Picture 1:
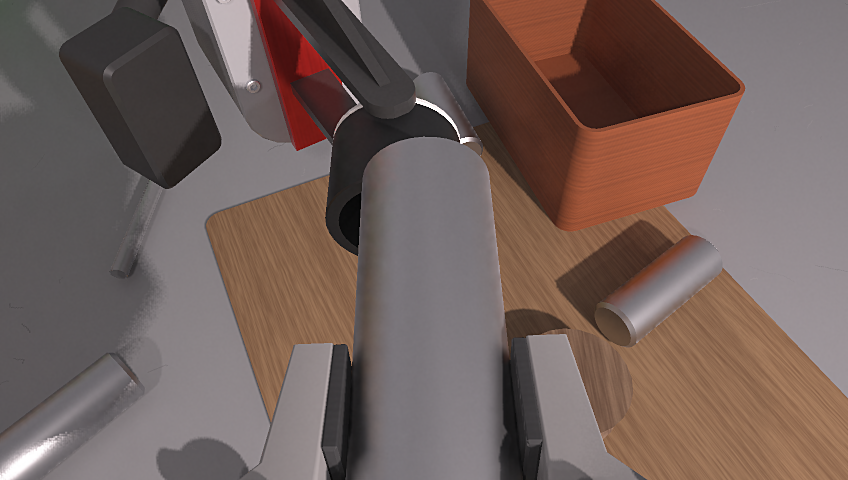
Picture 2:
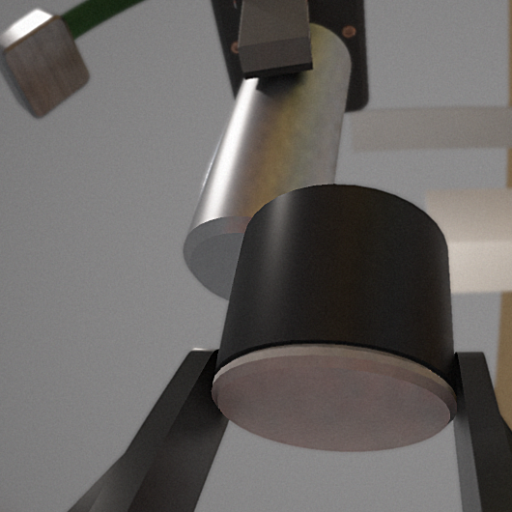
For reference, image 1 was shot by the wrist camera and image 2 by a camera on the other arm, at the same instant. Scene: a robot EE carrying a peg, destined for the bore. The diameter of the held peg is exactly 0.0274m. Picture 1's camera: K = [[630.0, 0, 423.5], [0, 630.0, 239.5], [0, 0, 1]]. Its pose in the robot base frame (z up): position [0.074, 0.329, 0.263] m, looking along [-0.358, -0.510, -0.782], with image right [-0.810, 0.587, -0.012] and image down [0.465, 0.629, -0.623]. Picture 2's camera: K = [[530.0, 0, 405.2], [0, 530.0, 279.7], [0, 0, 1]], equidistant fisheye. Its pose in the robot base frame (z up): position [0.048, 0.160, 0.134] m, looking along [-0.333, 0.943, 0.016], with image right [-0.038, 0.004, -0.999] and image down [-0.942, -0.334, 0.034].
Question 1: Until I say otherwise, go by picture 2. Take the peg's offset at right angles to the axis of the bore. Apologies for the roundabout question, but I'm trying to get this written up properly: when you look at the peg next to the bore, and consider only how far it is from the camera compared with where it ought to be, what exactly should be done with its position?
Move it closer to the camera
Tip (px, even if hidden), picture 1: [425, 176]
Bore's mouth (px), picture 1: [395, 223]
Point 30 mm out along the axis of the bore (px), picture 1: [394, 332]
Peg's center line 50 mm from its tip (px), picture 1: [431, 392]
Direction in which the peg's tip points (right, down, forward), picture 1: [-0.02, -0.79, 0.61]
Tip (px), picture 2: [250, 273]
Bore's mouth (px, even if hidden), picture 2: [345, 256]
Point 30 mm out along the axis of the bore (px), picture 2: [356, 141]
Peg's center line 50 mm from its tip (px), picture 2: [289, 111]
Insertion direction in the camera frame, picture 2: [0.00, 0.81, -0.58]
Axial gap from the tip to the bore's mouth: 2.4 mm
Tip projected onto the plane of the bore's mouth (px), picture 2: [248, 284]
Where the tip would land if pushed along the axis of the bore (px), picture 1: [425, 168]
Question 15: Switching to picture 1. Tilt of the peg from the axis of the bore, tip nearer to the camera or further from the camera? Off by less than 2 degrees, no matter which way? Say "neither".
neither
